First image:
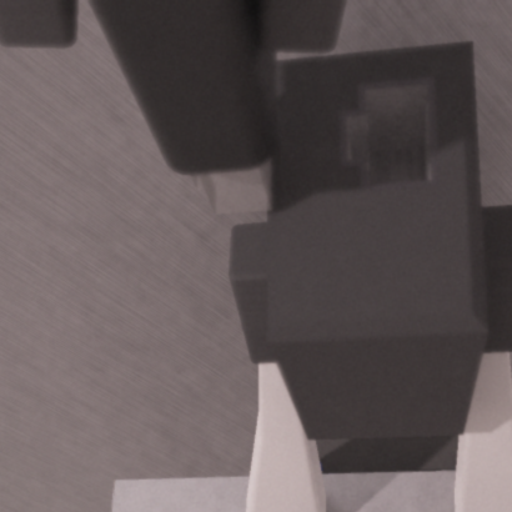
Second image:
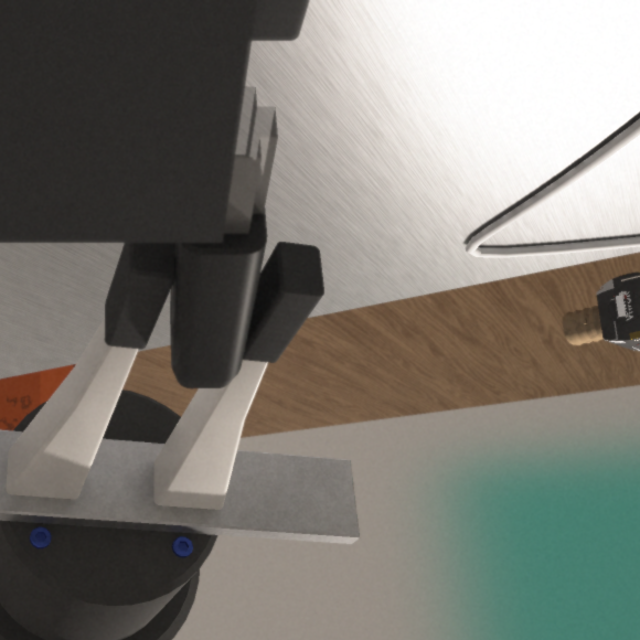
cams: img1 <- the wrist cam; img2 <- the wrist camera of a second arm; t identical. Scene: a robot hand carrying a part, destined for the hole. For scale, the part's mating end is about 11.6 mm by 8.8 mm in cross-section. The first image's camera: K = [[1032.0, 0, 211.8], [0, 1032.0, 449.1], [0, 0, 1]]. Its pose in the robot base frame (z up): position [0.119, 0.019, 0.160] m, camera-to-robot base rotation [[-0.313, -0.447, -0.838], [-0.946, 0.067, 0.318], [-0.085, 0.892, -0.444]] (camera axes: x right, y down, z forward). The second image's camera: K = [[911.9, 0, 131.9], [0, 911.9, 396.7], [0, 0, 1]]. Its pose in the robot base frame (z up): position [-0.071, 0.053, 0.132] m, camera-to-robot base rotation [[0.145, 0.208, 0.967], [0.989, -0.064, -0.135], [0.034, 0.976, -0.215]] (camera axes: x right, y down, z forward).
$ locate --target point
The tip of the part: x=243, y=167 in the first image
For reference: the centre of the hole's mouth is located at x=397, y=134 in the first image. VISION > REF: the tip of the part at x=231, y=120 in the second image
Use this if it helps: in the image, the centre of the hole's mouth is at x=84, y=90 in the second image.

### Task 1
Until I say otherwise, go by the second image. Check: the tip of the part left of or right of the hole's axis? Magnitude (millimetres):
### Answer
18.1 mm right

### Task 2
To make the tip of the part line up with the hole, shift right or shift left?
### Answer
left

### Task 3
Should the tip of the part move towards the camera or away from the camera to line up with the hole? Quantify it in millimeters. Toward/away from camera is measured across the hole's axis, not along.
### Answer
2.7 mm away

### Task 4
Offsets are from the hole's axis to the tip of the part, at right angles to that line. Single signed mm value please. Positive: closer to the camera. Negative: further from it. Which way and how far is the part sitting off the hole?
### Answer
2.7

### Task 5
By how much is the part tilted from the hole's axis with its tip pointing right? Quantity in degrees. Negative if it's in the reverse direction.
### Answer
0

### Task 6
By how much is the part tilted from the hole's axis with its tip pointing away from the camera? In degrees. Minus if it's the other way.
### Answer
0

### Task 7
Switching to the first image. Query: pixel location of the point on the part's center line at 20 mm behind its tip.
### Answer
x=211, y=71

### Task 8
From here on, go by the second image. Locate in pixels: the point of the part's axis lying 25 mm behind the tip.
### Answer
x=216, y=244

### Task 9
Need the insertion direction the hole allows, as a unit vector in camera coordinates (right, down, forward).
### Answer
[0.00, -0.46, -0.89]

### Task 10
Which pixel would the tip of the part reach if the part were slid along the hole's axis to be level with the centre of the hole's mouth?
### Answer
x=232, y=111

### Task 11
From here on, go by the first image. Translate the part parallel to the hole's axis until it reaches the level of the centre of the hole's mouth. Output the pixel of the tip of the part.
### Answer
x=245, y=173
